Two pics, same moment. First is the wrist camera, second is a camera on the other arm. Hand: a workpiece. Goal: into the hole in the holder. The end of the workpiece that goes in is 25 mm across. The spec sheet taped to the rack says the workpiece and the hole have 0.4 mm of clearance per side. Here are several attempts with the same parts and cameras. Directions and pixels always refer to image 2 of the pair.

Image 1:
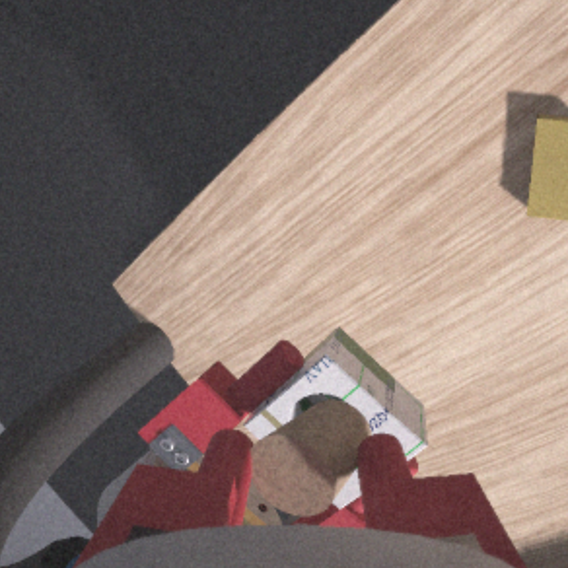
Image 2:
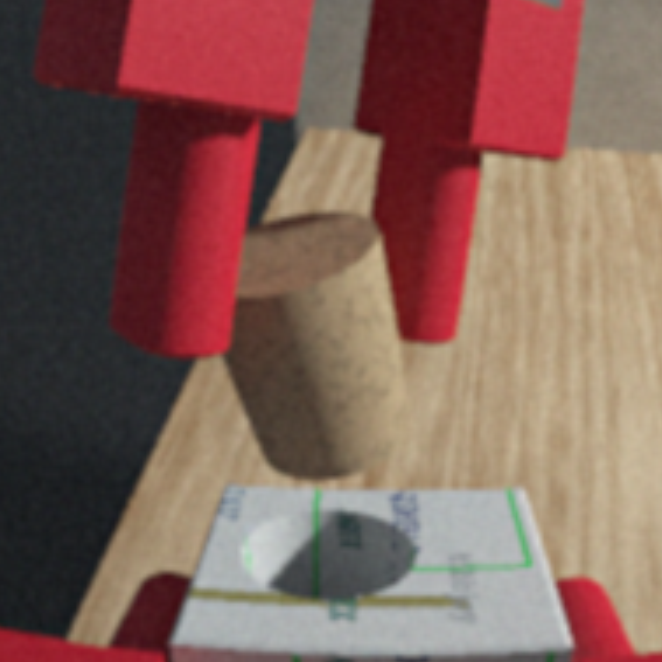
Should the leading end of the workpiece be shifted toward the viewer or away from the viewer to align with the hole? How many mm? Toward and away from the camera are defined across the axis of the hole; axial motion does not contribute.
9 mm toward
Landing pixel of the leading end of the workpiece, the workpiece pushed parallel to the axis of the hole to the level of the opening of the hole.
(336, 520)

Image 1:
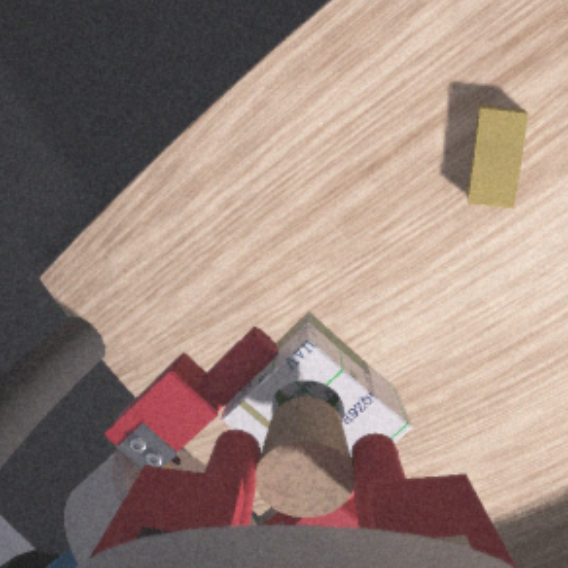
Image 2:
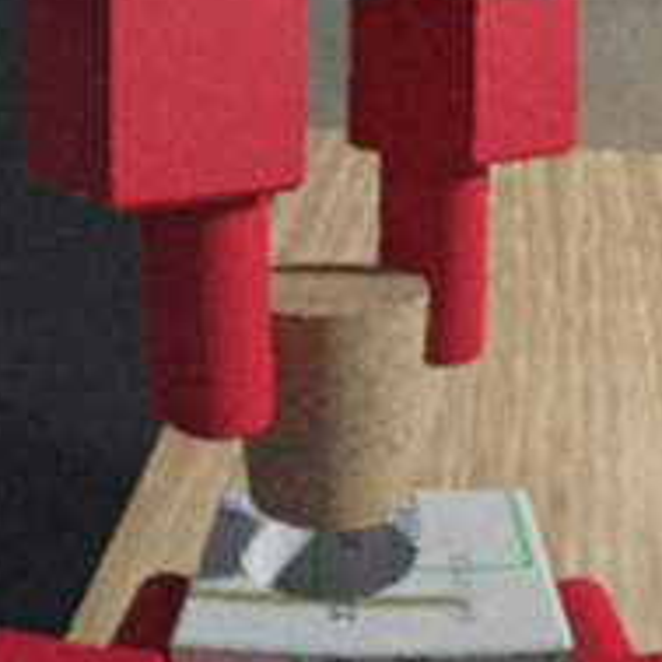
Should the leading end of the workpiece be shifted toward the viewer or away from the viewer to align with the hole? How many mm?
0 mm
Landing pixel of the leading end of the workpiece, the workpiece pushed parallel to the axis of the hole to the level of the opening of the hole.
(329, 551)
